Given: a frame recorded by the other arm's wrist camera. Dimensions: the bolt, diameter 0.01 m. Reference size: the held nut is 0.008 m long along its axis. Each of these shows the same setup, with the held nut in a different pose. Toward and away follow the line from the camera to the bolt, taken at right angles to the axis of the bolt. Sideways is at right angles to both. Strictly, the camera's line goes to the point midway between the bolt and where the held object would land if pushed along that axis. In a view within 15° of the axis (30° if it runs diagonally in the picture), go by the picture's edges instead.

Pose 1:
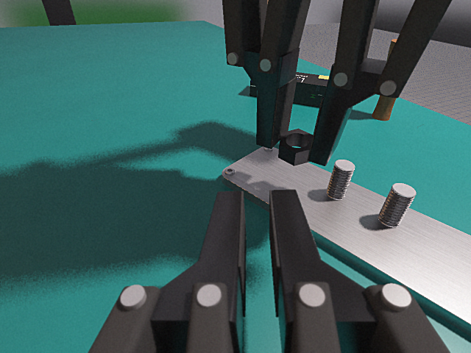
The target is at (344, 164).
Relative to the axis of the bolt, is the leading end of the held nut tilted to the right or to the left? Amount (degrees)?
right, 1°

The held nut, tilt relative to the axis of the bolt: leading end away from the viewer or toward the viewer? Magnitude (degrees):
away, 11°

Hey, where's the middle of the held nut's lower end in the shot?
(295, 153)

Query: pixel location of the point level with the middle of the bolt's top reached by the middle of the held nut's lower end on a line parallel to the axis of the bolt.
(294, 159)

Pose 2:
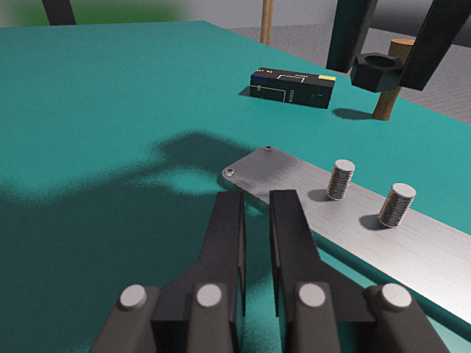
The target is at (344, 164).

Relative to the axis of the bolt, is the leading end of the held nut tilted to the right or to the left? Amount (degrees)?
left, 3°

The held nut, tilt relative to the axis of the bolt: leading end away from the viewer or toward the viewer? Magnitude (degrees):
away, 7°

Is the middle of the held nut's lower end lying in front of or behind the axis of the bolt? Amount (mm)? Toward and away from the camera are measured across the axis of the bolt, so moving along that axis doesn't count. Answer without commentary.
in front, 2.9 mm

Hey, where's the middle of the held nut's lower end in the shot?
(371, 82)

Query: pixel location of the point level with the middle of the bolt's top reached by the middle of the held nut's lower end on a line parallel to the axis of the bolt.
(343, 167)

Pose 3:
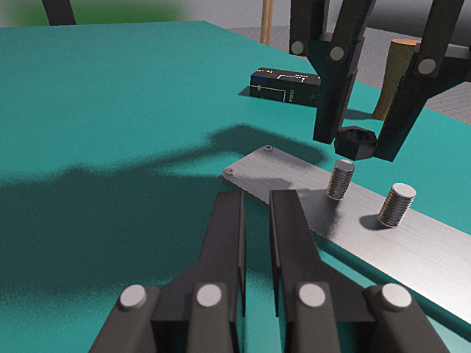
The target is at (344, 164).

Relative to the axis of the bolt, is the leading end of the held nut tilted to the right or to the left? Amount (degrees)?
0°

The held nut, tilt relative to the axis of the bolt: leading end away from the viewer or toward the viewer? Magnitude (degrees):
away, 1°

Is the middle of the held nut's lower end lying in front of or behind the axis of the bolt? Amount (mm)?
in front, 1.9 mm

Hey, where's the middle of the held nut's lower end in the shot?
(351, 150)

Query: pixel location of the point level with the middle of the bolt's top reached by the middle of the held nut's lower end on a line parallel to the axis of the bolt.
(346, 167)

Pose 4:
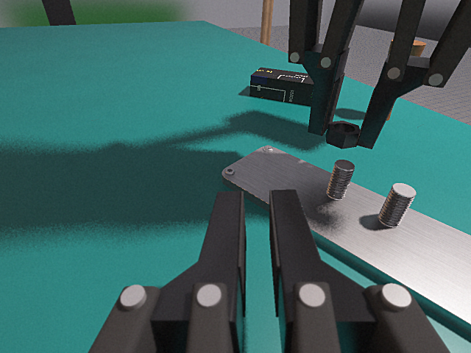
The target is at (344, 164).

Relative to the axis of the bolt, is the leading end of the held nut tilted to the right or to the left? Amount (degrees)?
0°

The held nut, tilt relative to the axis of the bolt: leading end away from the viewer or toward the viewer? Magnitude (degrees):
0°

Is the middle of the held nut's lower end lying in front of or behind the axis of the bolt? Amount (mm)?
behind, 23.1 mm

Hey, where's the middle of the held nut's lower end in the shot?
(340, 141)

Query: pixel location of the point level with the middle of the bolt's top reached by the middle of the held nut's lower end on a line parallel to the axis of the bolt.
(340, 141)
